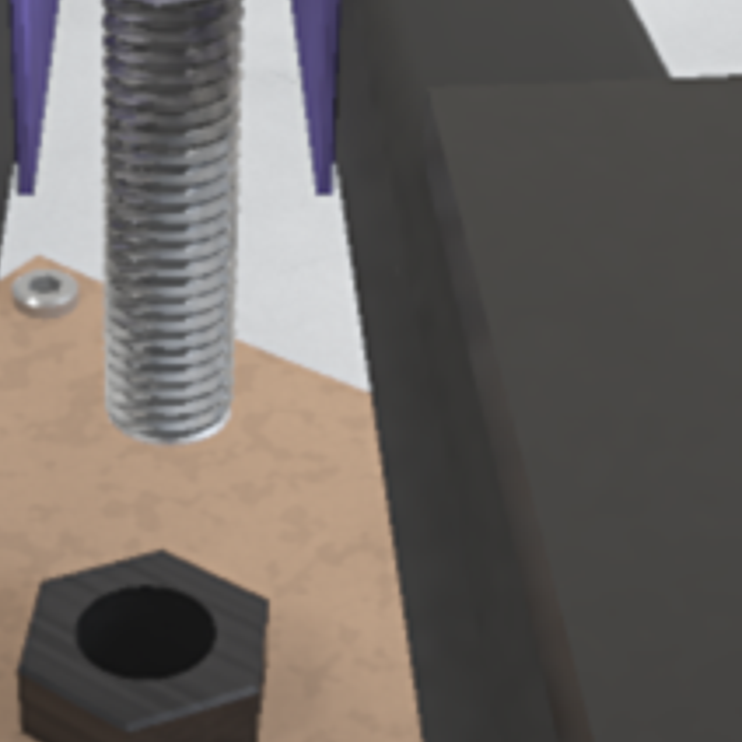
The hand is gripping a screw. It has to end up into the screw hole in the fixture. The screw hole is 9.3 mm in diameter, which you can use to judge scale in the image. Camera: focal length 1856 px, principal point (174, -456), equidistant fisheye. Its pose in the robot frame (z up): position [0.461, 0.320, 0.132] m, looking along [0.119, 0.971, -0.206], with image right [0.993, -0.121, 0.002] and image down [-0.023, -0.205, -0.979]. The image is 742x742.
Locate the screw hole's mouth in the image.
(145, 631)
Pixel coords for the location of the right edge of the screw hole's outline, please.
(216, 631)
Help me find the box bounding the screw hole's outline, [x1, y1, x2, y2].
[74, 585, 216, 680]
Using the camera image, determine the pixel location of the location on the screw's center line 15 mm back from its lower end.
(170, 212)
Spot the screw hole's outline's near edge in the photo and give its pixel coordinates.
(145, 680)
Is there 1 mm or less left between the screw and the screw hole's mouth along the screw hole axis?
no
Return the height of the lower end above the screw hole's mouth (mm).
17.6
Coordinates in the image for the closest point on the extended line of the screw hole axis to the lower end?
(143, 434)
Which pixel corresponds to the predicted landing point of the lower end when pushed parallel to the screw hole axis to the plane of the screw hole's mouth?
(168, 607)
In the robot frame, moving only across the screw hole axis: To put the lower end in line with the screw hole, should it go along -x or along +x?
-x
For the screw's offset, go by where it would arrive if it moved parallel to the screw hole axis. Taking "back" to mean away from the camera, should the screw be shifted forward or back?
forward
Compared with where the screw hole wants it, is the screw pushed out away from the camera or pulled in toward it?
Pushed out
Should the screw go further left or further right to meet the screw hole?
left
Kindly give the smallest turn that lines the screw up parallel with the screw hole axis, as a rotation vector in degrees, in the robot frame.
[-1, 0, 0]
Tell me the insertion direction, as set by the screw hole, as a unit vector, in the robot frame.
[0.00, 0.00, -1.00]
